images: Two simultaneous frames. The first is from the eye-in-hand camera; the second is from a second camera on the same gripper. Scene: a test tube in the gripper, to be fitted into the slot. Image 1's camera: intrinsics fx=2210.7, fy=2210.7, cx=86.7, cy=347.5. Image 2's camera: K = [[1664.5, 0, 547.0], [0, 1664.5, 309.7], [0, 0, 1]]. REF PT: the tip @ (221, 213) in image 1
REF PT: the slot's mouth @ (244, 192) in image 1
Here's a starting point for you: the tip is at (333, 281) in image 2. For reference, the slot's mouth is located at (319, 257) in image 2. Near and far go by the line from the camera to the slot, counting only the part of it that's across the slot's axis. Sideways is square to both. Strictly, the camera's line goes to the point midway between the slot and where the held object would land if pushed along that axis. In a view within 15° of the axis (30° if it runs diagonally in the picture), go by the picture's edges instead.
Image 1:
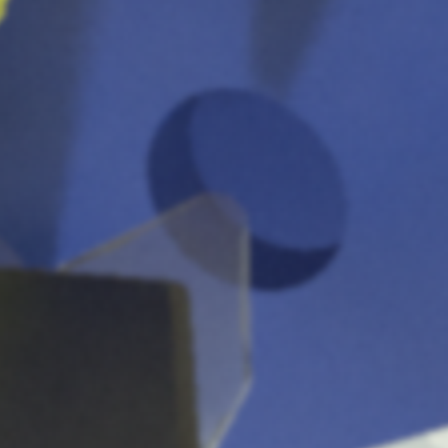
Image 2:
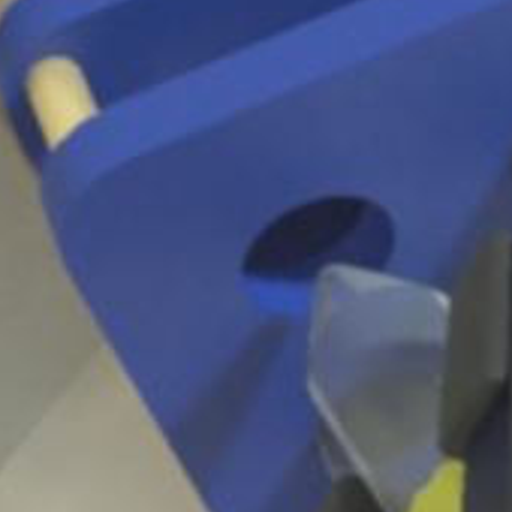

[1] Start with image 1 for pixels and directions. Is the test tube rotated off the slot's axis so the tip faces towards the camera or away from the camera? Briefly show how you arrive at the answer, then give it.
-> If it were straight, the test tube would be seen about 37° from end-on
It's seen about 46° from end-on
Its tail end leans 46 - 37 = 9° away from the camera, so its tip points towards the camera
Answer: Towards
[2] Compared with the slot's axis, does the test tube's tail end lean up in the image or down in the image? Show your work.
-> Tip at (221, 213)
10 mm back along its center line: (164, 307)
If it were straight, that would be at (154, 277)
The difference has a component of 29.2 px down in the image
At about 15.3 px/mm, that's 29.2 / 15.3 = 1.9 mm
Its tail end leans asin(1.9 / 10) = 11° that way, so its tip points up in the image
Answer: Down
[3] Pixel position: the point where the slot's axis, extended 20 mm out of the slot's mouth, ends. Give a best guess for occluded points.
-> (108, 322)
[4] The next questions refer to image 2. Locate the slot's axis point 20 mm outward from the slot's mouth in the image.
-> (398, 410)
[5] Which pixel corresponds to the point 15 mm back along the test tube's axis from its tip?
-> (394, 367)
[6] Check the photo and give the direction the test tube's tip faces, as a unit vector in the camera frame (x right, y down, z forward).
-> [-0.45, -0.51, 0.73]
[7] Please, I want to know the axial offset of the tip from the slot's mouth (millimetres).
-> 3.4
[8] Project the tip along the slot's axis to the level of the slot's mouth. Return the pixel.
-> (320, 256)
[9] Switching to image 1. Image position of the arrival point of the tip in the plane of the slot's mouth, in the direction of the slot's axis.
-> (243, 192)
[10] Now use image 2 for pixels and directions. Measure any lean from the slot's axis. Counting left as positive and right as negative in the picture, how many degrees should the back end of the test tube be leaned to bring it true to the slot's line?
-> 5°
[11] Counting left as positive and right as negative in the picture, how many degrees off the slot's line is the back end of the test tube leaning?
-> -5°
